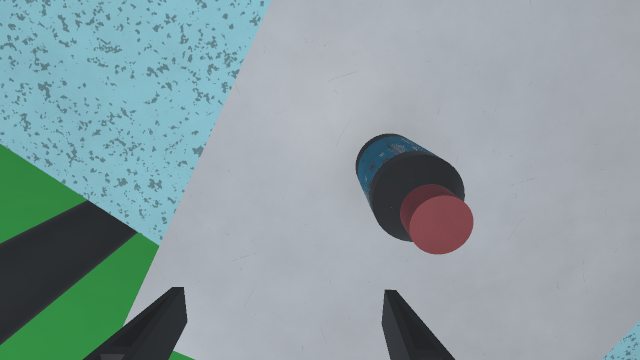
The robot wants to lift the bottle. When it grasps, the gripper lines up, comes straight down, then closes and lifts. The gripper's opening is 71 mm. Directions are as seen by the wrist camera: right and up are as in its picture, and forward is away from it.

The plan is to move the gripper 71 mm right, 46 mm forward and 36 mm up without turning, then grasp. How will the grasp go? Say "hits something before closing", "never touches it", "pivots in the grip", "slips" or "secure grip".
secure grip
